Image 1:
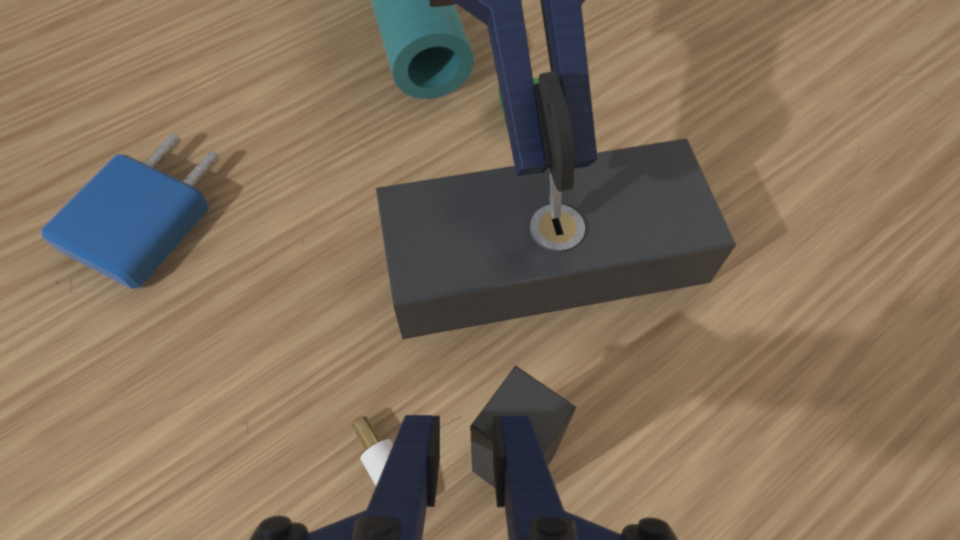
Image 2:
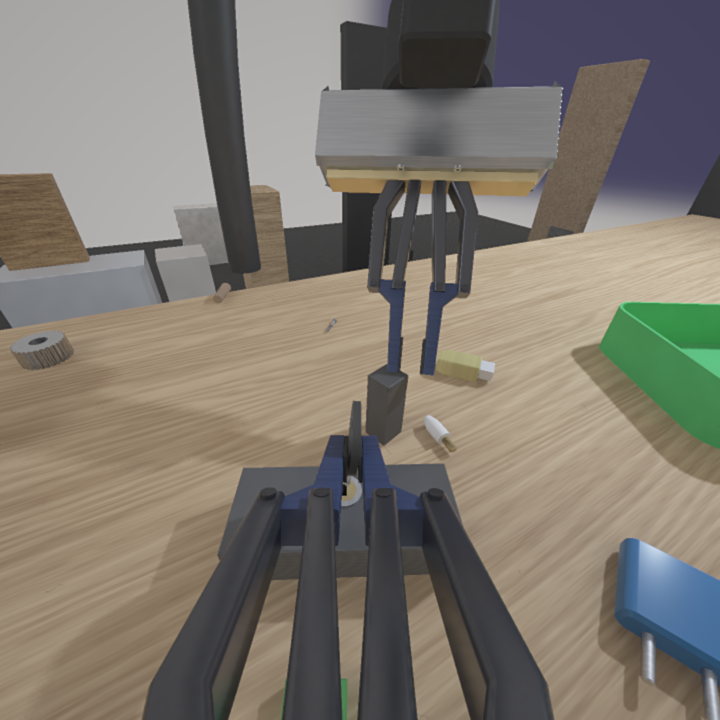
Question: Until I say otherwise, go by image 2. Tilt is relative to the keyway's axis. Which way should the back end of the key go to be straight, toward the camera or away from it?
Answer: Away from the camera, by 5°.
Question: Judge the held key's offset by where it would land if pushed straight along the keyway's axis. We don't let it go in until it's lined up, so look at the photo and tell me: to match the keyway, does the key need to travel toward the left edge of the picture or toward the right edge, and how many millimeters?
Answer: Toward the left edge, 1.3 mm
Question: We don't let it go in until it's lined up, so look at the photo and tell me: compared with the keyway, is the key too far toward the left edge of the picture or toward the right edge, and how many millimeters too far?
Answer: Toward the right edge, 1.3 mm
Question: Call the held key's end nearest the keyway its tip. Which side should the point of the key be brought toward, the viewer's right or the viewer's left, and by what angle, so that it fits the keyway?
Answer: The viewer's right, 5°
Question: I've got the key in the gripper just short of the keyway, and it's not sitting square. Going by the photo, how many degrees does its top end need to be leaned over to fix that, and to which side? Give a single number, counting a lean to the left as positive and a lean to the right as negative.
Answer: 5°
